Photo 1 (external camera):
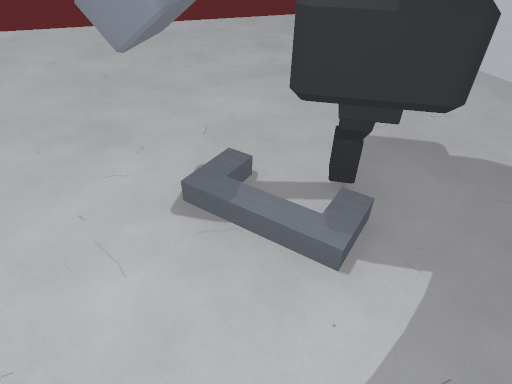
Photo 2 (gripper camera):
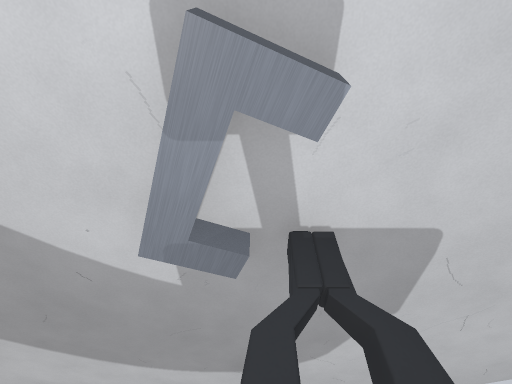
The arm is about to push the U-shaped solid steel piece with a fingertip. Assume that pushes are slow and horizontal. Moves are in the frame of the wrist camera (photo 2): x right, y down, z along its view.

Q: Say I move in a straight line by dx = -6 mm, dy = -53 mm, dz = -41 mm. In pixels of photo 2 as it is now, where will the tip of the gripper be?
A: (319, 63)

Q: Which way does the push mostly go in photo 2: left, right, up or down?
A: up

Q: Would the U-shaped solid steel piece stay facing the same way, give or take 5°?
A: No

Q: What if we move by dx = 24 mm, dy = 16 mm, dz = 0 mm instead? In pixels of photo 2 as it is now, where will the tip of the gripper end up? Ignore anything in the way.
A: (368, 281)

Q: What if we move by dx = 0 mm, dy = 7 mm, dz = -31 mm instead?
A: (331, 286)

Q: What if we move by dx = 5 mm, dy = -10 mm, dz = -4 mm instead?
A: (323, 218)
